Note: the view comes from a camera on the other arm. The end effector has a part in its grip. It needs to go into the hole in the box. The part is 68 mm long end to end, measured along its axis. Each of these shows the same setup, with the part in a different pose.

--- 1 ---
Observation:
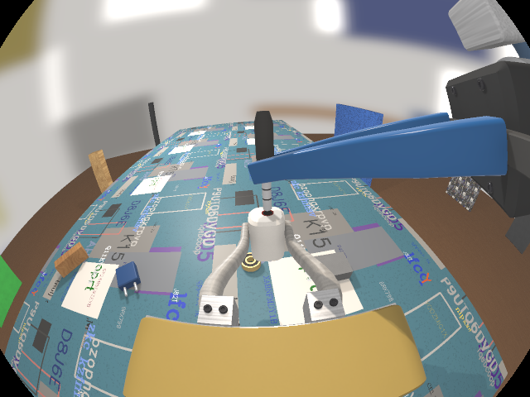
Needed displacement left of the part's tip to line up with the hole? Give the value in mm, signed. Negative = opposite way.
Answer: 0
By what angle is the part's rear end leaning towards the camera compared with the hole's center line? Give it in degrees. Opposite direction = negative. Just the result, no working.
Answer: 0
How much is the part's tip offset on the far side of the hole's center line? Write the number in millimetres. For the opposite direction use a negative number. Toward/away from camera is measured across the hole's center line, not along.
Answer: 0
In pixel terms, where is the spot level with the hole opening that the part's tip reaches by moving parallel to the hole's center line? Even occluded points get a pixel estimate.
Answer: [267, 212]
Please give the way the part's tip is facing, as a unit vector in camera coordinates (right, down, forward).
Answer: [0.05, 0.89, 0.46]

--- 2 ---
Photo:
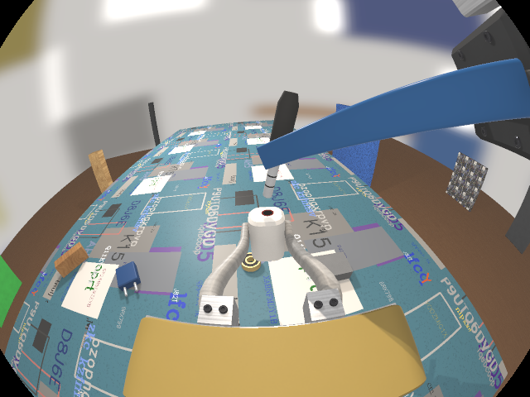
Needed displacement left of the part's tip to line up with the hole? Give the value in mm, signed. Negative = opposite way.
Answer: 0
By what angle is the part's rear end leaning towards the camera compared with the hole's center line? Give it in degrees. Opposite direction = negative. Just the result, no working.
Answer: 10
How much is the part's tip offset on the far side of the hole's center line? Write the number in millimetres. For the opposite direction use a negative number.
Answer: -4
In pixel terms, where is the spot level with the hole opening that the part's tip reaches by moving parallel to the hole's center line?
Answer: [268, 215]
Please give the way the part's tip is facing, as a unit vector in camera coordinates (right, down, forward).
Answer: [-0.18, 0.79, 0.59]

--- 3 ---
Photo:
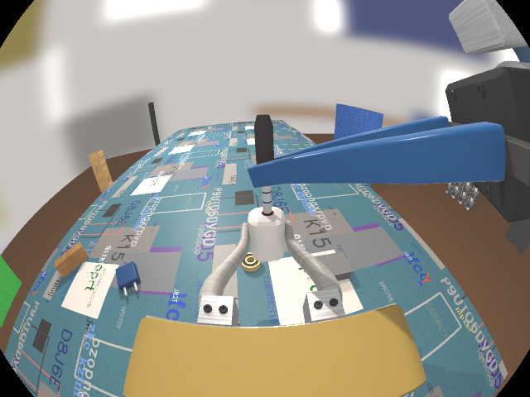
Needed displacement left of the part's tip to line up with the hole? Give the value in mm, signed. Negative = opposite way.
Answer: 0
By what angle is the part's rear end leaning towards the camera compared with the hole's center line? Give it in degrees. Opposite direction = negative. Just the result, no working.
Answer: 0
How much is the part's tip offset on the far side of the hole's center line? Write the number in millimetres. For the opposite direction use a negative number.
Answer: 0
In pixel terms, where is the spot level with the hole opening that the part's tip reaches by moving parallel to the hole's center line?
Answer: [267, 212]
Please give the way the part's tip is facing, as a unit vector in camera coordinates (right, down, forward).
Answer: [0.04, 0.89, 0.45]

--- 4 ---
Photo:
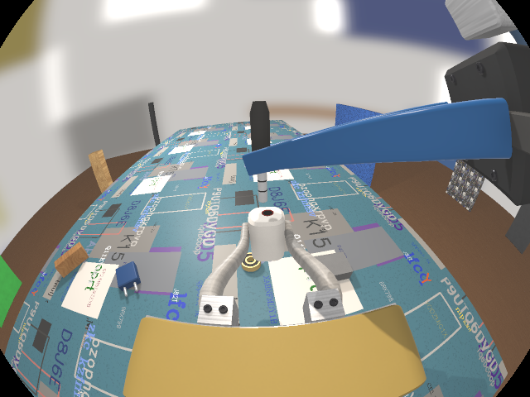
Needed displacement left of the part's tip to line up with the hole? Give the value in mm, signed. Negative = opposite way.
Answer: -3
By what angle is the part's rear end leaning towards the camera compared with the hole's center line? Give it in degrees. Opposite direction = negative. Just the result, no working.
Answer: 4
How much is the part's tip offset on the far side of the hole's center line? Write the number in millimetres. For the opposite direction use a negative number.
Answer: 1
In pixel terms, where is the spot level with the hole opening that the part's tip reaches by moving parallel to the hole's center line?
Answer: [263, 211]
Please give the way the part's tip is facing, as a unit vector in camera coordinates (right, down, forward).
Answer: [0.03, 0.85, 0.52]

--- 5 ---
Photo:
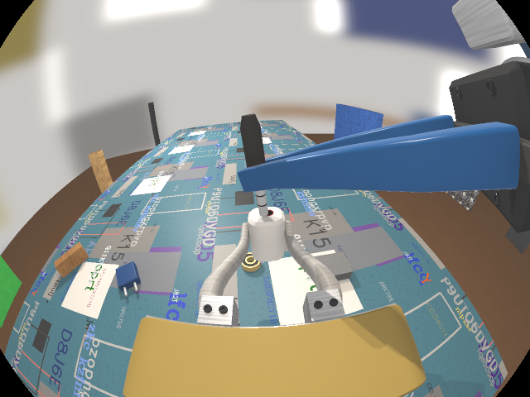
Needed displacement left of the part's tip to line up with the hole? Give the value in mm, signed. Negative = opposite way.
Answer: -3
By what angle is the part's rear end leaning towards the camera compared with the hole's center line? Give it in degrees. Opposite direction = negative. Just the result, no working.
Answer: 5
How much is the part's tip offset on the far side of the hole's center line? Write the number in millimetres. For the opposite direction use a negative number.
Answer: -5
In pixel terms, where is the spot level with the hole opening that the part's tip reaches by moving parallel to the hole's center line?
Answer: [264, 216]
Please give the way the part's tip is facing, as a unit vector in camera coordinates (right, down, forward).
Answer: [0.13, 0.84, 0.52]
